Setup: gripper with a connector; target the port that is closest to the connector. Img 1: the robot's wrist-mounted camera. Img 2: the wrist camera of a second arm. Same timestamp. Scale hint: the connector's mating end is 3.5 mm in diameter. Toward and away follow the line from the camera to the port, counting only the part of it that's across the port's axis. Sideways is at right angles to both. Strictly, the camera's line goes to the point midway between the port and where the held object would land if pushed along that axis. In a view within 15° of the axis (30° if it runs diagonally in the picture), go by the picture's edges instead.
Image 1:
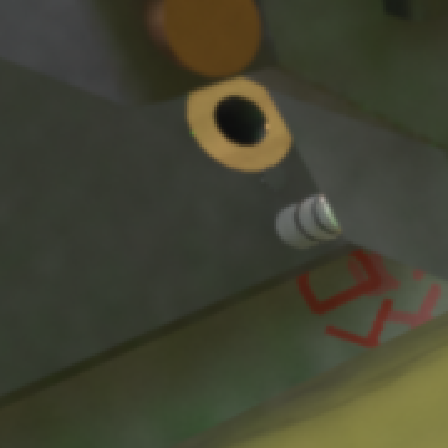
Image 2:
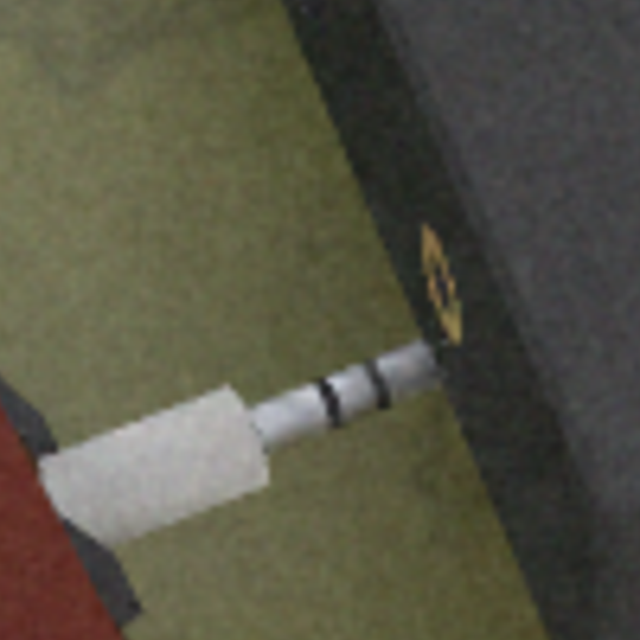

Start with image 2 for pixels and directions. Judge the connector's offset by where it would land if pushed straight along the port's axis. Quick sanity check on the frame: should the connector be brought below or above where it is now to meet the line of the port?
Above

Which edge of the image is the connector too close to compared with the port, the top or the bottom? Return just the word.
bottom

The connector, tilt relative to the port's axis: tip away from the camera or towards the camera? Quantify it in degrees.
away, 4°

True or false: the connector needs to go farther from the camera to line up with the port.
False

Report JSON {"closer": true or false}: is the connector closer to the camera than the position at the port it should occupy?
{"closer": false}

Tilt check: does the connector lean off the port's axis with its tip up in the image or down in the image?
up

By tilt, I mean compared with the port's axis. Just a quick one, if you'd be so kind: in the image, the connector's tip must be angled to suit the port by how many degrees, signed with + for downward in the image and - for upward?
+6°
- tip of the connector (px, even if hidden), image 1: (294, 228)
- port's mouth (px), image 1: (240, 121)
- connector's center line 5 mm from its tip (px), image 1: (319, 219)
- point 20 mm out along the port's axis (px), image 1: (314, 72)
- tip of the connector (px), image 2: (436, 361)
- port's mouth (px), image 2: (441, 284)
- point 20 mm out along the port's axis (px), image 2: (147, 365)
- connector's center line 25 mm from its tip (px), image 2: (92, 497)
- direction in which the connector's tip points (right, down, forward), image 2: [0.87, -0.34, 0.34]
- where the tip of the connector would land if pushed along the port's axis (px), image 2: (440, 360)
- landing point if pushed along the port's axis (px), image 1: (293, 229)
